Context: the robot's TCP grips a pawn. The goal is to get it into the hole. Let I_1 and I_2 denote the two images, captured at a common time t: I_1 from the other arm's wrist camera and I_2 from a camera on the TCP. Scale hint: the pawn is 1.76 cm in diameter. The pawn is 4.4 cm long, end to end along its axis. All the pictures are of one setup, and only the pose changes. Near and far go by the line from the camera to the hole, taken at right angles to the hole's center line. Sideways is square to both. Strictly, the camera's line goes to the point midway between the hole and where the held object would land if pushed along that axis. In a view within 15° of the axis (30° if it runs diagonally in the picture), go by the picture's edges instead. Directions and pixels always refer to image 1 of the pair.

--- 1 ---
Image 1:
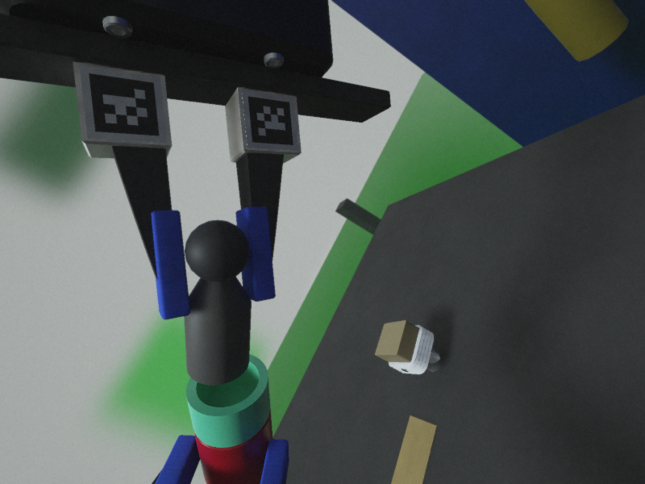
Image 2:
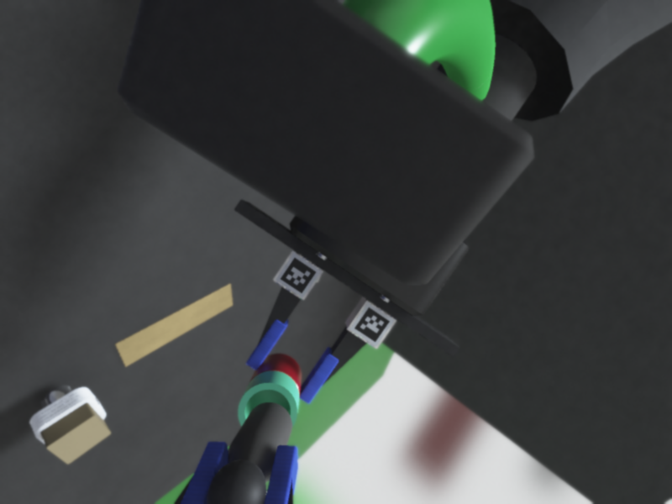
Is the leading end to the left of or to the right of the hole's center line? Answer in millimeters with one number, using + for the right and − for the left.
-1.9
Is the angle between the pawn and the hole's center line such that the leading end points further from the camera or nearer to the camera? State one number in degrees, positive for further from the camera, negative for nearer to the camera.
0
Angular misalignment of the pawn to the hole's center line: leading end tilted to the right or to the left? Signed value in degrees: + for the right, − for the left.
-6

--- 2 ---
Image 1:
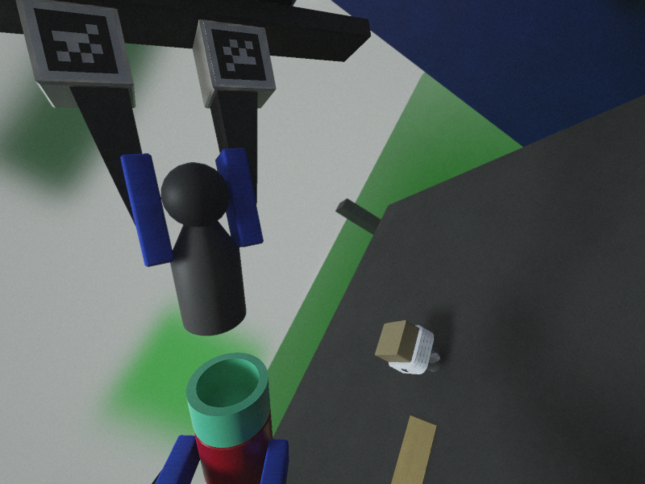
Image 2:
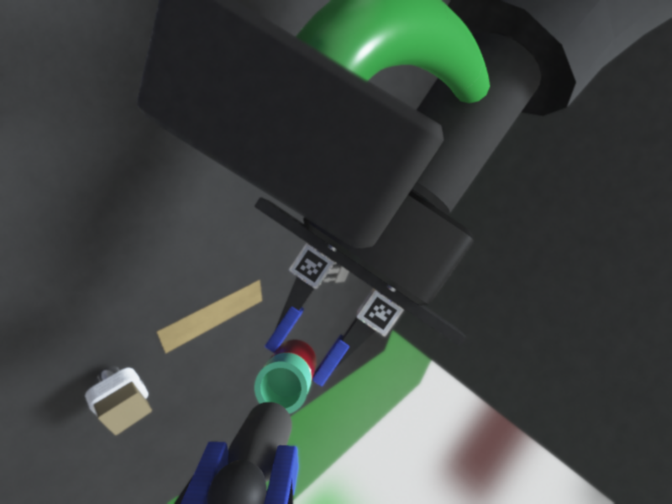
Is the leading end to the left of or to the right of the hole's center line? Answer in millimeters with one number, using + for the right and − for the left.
-0.9
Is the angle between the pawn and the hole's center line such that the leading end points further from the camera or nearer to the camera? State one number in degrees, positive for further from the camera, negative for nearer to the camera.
0
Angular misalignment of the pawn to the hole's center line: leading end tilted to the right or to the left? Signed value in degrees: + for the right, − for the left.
0
